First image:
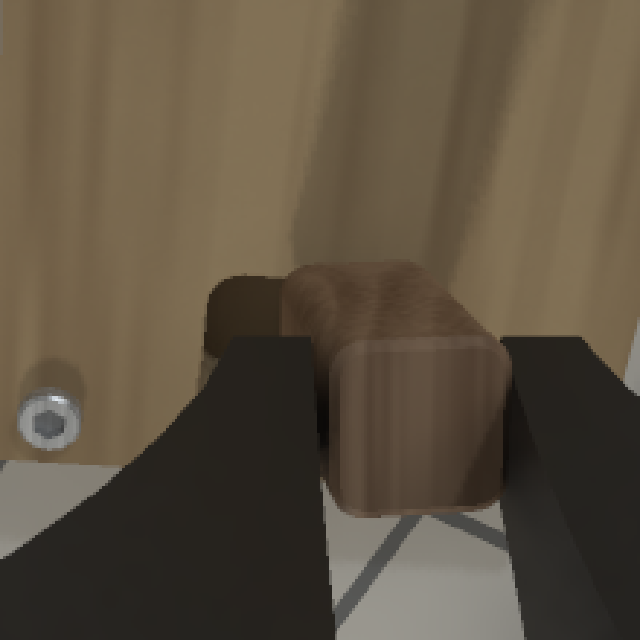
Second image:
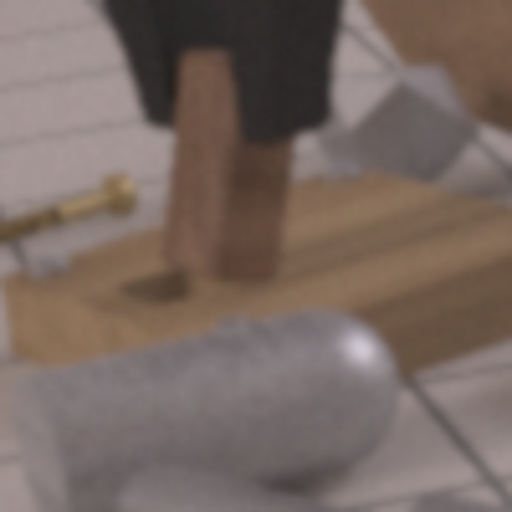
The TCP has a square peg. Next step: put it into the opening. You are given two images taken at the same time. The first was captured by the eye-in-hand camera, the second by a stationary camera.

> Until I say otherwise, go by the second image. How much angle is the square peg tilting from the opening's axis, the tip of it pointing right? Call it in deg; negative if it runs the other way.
-15
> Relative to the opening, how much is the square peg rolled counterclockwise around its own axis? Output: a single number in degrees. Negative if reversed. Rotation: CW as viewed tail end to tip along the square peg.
6
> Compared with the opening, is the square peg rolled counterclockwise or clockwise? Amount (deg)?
Counterclockwise, 6°
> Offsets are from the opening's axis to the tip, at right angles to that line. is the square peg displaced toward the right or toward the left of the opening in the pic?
toward the right
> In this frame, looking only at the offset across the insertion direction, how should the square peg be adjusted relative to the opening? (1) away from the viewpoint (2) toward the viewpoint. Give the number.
1
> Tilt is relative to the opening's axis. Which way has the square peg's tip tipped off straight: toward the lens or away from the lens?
Toward the lens, by 5°.
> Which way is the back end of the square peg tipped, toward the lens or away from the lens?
Away from the lens
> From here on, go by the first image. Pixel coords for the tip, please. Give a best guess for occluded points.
(355,335)
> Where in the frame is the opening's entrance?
(283,352)
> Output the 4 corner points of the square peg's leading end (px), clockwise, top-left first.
(287,271), (422,266), (421,397), (289,404)
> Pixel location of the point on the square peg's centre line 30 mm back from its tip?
(421,429)
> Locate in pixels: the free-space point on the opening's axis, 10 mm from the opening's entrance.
(287,407)
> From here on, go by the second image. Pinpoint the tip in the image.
(218,269)
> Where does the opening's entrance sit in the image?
(176,283)
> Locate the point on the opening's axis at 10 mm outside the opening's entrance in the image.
(167,216)
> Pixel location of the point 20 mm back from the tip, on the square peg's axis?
(235,131)
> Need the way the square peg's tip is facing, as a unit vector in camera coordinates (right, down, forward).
[-0.14, 0.92, 0.36]
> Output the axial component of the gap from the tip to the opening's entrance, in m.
0.0022 m
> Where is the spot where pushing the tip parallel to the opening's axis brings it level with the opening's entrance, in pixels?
(220,284)
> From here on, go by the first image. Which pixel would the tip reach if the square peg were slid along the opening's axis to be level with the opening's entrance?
(353,324)
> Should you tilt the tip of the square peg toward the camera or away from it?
toward
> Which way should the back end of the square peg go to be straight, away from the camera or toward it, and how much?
Away from the camera, 14 degrees.
